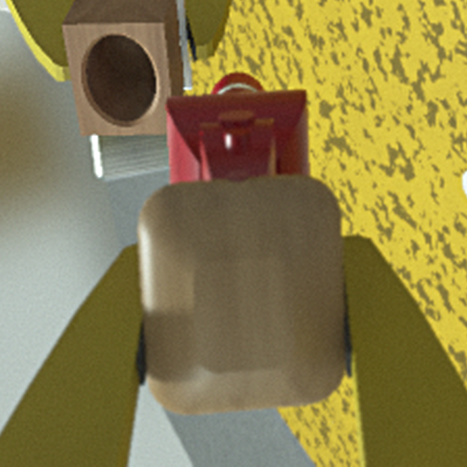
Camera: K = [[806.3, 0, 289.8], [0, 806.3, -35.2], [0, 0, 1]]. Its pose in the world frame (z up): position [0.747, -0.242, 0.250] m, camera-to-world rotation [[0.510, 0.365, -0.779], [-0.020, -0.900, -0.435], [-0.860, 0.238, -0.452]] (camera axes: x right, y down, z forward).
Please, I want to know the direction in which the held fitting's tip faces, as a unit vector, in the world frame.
[-0.85, -0.34, -0.41]
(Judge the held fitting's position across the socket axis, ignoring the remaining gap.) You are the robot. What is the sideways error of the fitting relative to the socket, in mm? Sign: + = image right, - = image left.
+29 mm
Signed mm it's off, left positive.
-29 mm
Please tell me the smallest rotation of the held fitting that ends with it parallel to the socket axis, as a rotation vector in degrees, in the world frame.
[10, -5, -17]
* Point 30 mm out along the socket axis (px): [92, 165]
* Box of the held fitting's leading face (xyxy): [206, 73, 271, 169]
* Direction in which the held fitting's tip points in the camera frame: [-0.07, -0.10, 0.99]
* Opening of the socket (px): [120, 81]
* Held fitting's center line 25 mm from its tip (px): [240, 159]
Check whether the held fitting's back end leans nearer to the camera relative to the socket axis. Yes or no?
Yes
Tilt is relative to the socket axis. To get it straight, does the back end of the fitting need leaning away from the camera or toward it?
Away from the camera
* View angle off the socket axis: 35.7 degrees
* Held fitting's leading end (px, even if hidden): [239, 121]
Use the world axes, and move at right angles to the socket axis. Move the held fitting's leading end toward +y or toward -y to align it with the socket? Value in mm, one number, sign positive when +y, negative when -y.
6
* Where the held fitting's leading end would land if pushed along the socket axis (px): [241, 99]
